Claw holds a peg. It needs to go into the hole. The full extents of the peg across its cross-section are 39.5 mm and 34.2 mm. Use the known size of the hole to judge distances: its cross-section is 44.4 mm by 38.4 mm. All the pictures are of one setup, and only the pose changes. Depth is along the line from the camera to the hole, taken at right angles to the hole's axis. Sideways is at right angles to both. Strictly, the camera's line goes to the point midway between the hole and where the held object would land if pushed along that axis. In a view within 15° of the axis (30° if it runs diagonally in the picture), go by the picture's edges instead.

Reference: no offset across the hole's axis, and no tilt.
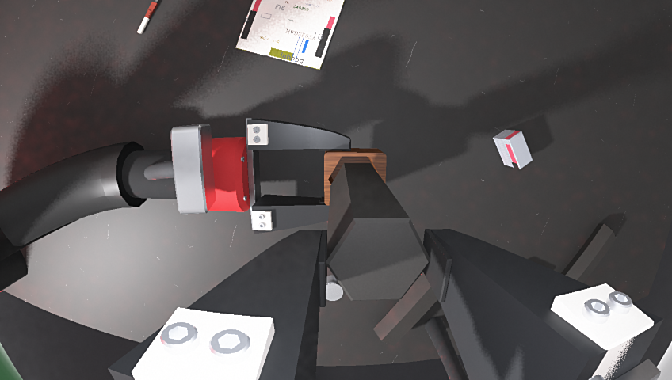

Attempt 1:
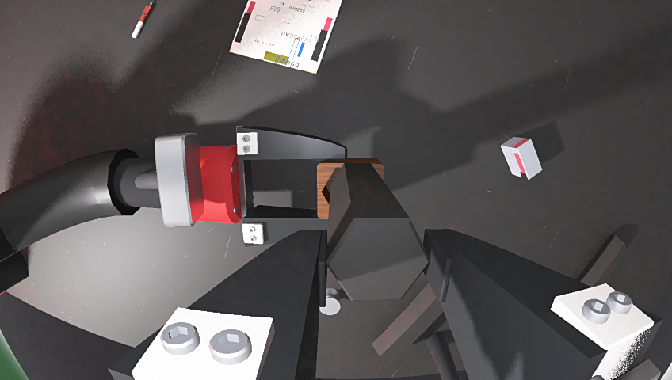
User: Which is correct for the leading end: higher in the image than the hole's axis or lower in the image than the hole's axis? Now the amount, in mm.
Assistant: Higher, 6.0 mm
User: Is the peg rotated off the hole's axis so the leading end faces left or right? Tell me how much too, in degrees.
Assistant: Left, 2°
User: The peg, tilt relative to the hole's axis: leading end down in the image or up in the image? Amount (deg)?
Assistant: Up, 1°
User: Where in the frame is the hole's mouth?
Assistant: [350, 192]
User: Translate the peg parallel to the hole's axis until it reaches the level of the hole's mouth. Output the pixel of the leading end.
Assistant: [356, 184]

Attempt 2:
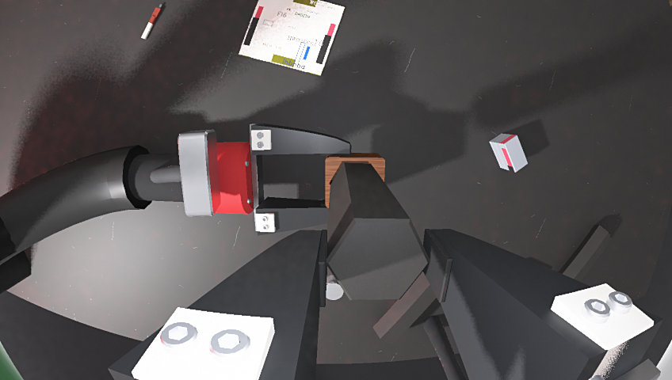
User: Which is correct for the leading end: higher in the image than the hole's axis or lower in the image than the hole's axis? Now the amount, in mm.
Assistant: Higher, 5.2 mm
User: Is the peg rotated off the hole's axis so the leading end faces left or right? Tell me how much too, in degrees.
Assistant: 0°
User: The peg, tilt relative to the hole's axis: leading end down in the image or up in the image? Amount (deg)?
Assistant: 0°
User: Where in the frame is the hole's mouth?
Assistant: [355, 183]
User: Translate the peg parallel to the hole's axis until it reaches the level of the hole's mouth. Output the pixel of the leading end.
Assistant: [354, 177]

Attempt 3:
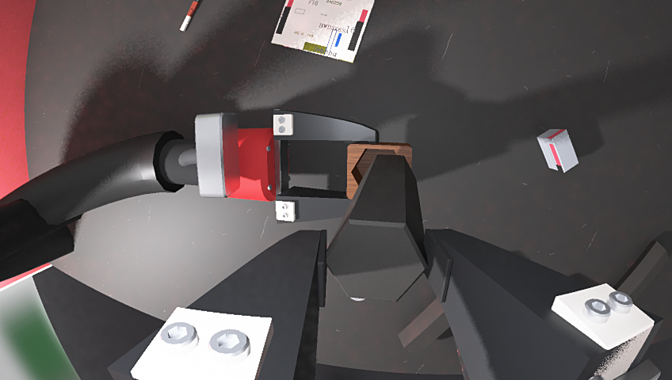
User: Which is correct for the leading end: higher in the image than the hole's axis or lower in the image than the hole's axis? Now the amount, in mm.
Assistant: Lower, 0.5 mm
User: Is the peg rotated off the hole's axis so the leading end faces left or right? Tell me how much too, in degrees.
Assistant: 0°
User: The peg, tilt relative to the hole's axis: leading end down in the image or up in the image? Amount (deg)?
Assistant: Up, 4°
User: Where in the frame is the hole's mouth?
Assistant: [378, 173]
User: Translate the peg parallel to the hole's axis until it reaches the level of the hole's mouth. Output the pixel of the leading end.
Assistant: [390, 174]

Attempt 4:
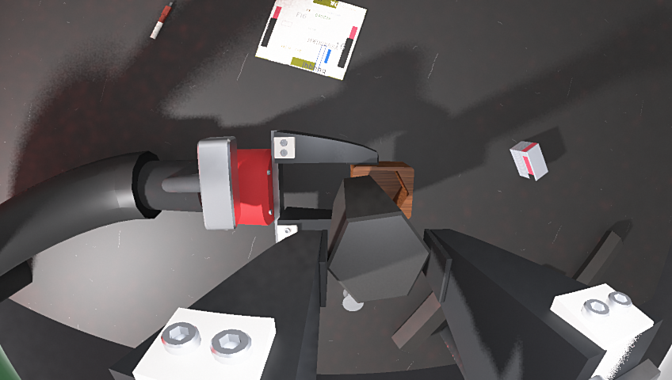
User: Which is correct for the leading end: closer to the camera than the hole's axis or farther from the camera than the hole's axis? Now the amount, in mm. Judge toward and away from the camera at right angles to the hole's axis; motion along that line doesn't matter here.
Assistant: Closer, 9.5 mm
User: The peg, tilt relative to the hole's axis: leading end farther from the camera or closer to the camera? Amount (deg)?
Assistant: Farther, 5°
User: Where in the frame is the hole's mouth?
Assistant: [383, 193]
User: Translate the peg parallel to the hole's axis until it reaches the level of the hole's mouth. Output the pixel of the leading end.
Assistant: [357, 193]

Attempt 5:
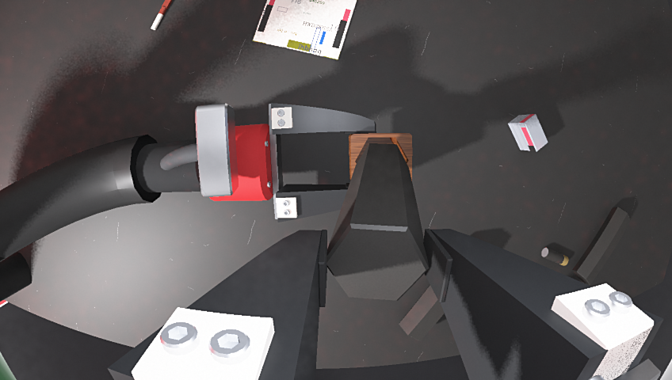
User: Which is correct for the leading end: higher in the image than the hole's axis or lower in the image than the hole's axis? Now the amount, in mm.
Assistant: Lower, 1.5 mm
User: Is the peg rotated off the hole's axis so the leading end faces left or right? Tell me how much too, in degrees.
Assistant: Right, 9°
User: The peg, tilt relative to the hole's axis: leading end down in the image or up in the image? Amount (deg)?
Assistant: Up, 11°
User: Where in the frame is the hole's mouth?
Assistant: [382, 160]
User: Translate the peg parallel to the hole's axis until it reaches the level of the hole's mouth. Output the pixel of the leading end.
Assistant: [378, 162]

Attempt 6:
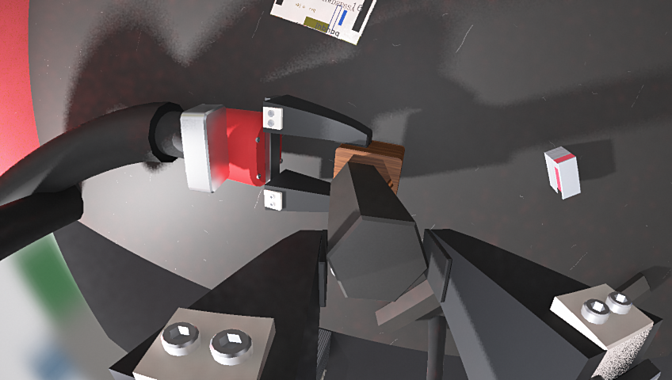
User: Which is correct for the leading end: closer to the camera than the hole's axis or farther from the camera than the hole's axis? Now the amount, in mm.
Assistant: Farther, 4.2 mm
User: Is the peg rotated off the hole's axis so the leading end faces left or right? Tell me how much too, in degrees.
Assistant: Left, 10°
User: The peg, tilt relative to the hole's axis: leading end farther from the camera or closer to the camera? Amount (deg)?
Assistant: Farther, 17°
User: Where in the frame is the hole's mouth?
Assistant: [365, 180]
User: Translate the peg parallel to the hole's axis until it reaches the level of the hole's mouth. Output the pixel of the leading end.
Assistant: [358, 181]
